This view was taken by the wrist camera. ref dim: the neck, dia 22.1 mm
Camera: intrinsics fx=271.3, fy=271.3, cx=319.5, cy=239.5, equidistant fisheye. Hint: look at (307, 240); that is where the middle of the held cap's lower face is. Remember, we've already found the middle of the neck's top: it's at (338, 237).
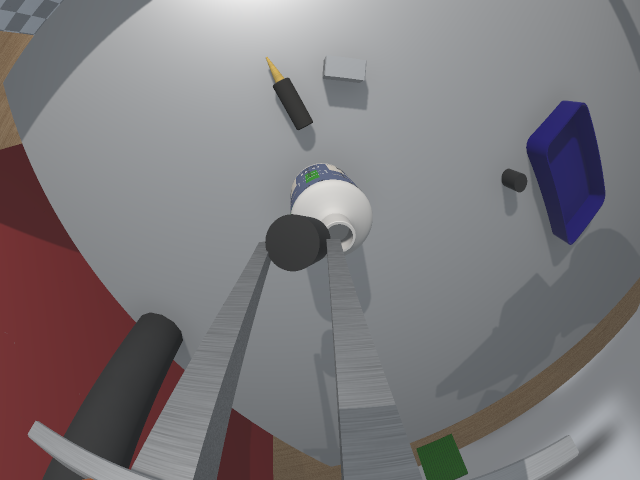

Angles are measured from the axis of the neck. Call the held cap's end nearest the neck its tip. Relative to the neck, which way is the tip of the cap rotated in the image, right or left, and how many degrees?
Right, 11 degrees
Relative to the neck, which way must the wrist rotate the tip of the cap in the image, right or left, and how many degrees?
Left, 11 degrees
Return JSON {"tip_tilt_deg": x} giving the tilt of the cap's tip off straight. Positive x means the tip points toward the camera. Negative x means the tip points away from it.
{"tip_tilt_deg": -27}
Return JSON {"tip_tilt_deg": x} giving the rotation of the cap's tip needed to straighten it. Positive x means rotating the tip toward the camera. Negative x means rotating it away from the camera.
{"tip_tilt_deg": 27}
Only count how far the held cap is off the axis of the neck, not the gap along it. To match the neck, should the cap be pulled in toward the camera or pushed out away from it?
Pushed out
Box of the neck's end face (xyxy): [321, 221, 355, 253]
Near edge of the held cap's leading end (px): (304, 217)
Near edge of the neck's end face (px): (335, 222)
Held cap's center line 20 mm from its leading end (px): (297, 241)
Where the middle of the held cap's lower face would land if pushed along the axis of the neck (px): (307, 234)
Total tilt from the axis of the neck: 29°
